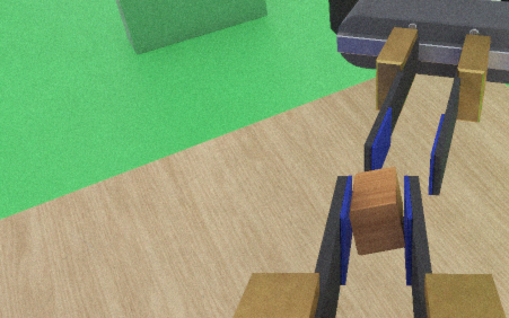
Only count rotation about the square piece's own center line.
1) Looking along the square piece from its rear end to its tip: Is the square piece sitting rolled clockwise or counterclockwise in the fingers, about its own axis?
counterclockwise
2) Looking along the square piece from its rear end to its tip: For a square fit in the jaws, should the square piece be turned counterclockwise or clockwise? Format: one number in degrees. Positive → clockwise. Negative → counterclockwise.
11
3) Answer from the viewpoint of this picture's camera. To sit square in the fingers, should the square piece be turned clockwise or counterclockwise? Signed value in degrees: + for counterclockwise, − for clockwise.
-11
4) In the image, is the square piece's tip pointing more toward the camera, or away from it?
away
